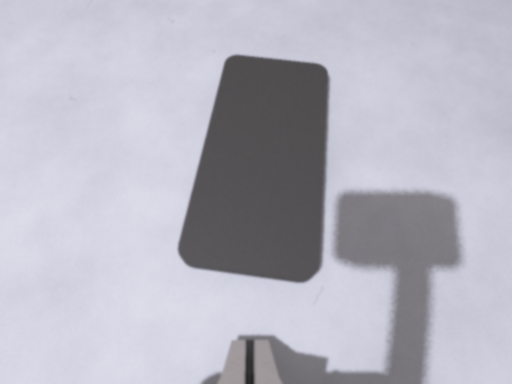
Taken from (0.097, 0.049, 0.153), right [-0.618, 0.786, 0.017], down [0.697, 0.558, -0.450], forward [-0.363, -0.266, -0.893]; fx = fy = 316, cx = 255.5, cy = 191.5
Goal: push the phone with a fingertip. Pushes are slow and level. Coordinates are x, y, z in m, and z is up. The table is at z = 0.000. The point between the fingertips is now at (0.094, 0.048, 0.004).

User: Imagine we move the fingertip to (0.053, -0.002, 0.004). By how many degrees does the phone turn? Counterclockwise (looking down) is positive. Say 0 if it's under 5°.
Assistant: -8

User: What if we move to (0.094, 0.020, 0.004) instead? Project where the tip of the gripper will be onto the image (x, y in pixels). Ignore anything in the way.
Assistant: (201, 301)

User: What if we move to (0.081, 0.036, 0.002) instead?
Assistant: (246, 300)
